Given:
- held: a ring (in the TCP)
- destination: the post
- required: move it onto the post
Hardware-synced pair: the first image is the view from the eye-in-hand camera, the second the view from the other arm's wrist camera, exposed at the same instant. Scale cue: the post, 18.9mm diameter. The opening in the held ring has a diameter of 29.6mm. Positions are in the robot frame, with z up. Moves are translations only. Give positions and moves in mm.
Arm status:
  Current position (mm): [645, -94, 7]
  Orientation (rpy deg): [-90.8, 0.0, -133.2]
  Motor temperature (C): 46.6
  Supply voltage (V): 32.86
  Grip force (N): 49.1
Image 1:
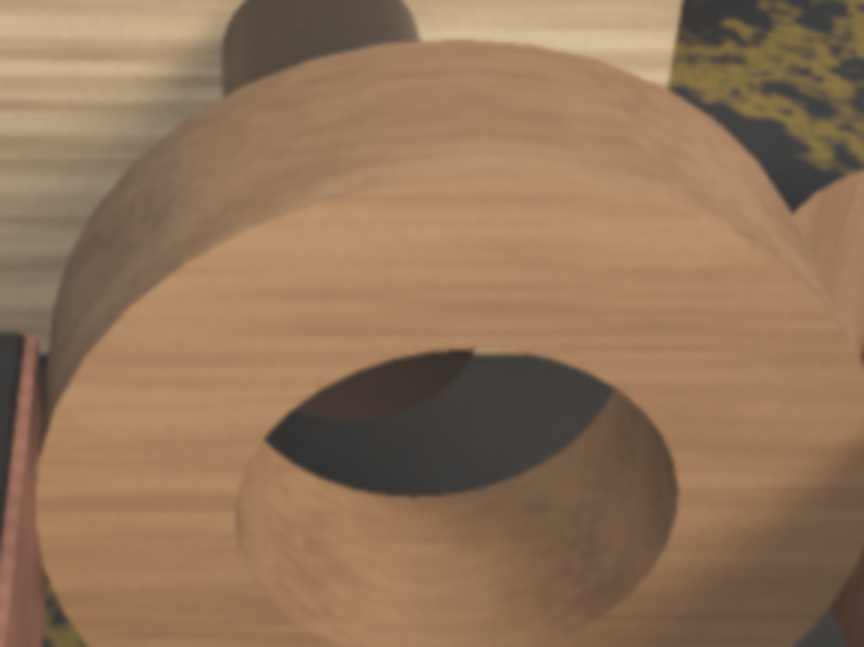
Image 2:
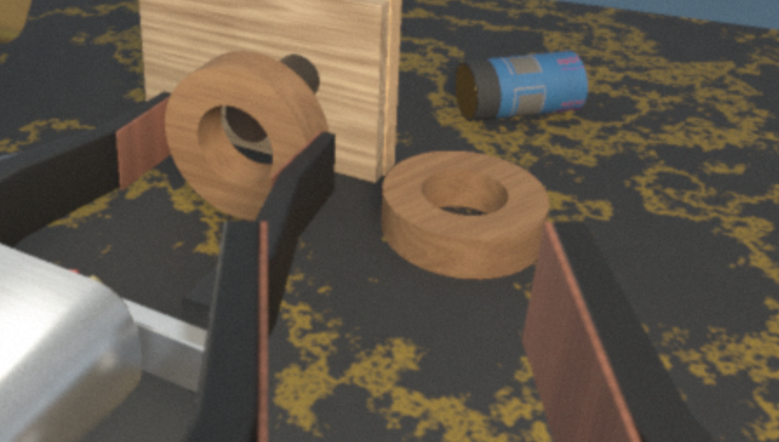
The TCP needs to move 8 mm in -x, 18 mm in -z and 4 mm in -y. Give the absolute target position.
[637, -98, -11]
